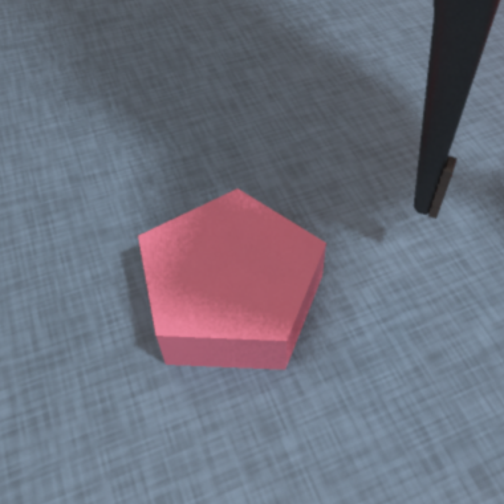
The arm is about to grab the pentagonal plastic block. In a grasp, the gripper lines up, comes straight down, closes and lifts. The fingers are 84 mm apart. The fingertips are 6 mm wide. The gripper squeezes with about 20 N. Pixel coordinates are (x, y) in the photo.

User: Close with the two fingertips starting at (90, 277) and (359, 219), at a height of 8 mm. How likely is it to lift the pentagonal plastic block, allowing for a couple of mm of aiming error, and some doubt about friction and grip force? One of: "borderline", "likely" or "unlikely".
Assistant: likely
